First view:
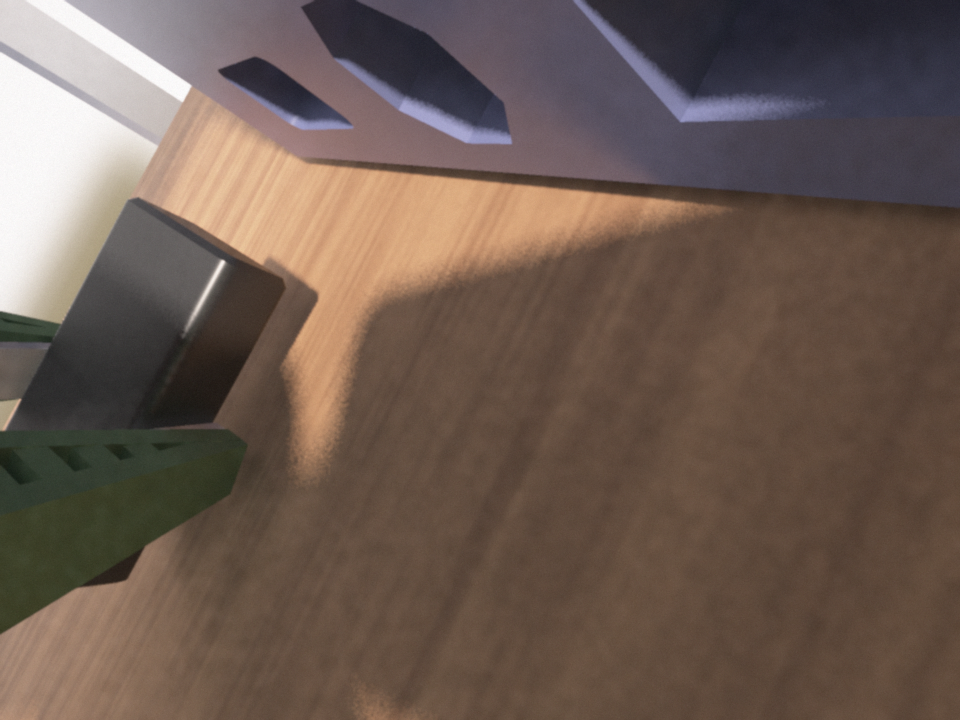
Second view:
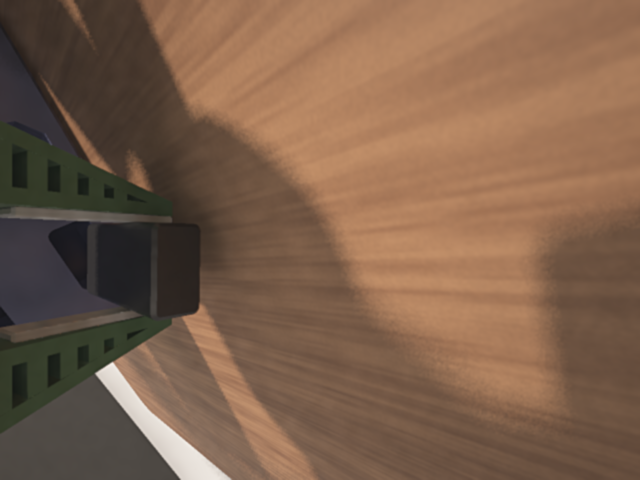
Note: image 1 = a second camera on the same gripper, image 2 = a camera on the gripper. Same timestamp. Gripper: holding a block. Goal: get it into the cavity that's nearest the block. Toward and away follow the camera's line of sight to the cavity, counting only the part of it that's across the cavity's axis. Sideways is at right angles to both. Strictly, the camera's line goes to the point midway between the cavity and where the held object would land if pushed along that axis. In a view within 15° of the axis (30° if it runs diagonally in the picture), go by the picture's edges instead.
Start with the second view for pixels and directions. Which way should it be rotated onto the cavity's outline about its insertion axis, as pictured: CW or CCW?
CCW

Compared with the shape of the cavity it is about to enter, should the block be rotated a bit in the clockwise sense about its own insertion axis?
No

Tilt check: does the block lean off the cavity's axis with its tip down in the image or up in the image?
up

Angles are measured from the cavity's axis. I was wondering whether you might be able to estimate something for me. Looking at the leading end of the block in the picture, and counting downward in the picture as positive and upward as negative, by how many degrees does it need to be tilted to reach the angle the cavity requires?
+2°

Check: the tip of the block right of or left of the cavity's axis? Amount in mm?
1.4 mm right

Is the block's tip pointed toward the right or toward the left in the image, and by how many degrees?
Toward the left, 3°

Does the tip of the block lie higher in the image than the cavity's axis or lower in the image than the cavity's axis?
lower

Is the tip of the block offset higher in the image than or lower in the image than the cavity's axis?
lower

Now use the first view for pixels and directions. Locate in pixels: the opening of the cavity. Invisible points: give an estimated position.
(282, 97)

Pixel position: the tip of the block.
(210, 237)

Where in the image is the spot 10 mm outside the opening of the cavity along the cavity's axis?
(238, 176)

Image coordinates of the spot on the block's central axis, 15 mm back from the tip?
(148, 353)

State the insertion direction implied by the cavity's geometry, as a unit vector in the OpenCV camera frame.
[0.48, -0.88, 0.02]

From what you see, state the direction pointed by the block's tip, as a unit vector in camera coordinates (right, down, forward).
[0.49, -0.87, -0.04]

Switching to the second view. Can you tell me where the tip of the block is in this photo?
(108, 258)

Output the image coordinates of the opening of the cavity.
(86, 254)

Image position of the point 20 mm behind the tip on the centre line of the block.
(137, 263)

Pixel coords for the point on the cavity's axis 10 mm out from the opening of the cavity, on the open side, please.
(94, 255)

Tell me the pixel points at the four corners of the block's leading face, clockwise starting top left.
(90, 225), (125, 226), (124, 288), (89, 291)

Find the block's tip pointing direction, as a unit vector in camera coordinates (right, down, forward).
[-0.76, -0.03, 0.65]

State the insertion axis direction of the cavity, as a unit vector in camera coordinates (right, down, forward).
[-0.73, 0.01, 0.69]

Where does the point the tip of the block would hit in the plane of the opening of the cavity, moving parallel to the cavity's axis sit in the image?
(91, 256)

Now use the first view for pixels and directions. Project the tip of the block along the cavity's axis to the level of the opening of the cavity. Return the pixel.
(285, 103)

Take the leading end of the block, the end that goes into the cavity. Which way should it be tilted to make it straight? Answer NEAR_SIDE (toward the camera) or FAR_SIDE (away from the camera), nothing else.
FAR_SIDE
